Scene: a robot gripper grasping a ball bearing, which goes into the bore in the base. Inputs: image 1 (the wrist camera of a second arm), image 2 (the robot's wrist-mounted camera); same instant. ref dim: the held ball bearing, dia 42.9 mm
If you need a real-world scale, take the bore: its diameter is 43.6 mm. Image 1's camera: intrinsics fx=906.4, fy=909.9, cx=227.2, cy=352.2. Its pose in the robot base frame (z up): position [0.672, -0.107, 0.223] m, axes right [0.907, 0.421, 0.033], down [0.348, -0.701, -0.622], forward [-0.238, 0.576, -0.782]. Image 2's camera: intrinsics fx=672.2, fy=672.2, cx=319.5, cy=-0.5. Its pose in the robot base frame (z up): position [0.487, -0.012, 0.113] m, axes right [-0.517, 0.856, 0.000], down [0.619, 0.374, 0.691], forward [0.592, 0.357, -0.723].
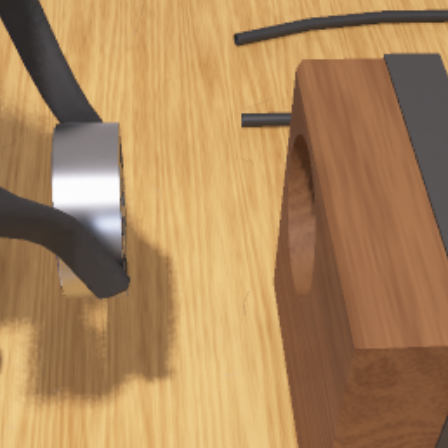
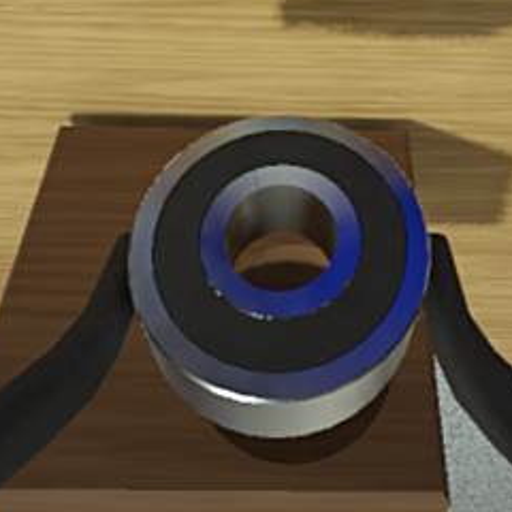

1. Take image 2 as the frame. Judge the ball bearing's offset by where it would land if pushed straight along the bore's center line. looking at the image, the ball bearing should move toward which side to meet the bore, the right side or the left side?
the right side
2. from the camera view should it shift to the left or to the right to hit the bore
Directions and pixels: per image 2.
to the right
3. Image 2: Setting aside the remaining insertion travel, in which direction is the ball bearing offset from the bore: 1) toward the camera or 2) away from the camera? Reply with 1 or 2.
1
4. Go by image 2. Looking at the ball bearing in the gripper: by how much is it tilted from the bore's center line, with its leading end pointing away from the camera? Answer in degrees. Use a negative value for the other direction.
0
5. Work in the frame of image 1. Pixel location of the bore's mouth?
(300, 219)
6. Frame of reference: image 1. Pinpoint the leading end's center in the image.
(123, 210)
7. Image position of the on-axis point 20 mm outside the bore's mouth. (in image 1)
(223, 222)
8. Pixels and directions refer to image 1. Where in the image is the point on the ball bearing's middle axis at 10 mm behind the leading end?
(83, 211)
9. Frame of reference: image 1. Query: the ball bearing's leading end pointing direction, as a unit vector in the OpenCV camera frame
[1.00, -0.04, 0.07]
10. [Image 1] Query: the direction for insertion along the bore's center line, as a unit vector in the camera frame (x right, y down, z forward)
[1.00, -0.04, 0.07]
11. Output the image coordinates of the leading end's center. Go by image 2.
(281, 280)
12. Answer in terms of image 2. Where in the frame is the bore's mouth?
(293, 342)
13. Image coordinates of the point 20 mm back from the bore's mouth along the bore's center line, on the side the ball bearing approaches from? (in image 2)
(294, 304)
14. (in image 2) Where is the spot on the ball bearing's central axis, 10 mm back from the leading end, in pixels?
(281, 251)
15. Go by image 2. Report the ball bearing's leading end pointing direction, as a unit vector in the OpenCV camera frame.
[-0.03, 0.72, 0.69]
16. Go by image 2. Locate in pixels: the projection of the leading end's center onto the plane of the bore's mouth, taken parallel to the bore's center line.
(283, 377)
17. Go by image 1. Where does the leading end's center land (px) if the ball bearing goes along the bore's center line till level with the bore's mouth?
(303, 205)
